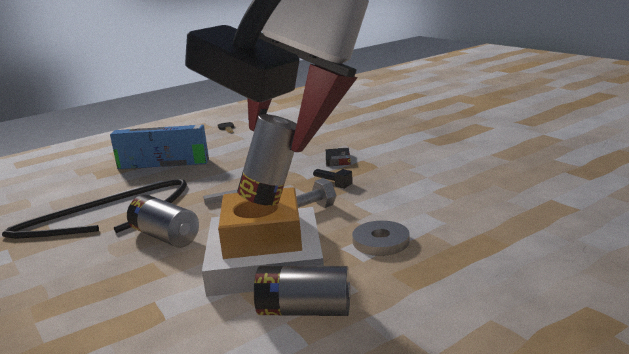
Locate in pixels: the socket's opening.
(255, 207)
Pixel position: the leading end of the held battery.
(258, 196)
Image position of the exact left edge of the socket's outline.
(233, 210)
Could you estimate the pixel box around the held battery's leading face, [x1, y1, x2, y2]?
[237, 187, 278, 206]
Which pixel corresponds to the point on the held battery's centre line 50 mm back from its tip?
(276, 135)
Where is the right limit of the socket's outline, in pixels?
(277, 205)
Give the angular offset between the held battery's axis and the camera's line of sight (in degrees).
70°
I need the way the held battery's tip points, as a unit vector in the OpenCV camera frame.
[-0.30, 0.91, 0.29]
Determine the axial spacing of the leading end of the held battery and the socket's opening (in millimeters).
8.4 mm
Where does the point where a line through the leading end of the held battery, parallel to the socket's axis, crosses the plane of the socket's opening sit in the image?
(259, 206)
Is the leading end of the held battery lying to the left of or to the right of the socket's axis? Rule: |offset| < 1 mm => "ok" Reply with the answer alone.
right
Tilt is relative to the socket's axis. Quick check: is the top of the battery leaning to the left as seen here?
No.
